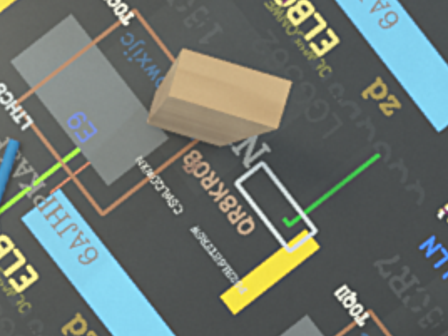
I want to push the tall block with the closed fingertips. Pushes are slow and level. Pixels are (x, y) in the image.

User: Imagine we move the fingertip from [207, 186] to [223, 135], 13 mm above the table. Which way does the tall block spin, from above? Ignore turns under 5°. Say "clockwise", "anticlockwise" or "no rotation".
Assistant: anticlockwise
